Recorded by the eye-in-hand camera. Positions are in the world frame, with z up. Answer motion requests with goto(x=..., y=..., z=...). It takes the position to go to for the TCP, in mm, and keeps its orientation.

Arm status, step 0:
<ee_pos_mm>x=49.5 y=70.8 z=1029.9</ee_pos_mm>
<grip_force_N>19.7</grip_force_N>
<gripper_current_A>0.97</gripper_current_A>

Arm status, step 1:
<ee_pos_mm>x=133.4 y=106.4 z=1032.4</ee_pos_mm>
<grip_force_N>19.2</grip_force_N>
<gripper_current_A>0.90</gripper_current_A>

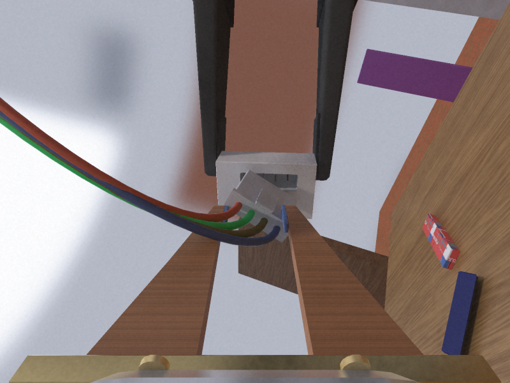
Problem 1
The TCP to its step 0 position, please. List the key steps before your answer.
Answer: Now at x=133.4 y=106.4 z=1032.4
Move by x=-83.9 y=-35.6 z=-2.5
x: 133.4 - 83.9 = 49.5
y: 106.4 - 35.6 = 70.8
z: 1032.4 - 2.5 = 1029.9
=> goto(x=49.5, y=70.8, z=1029.9)
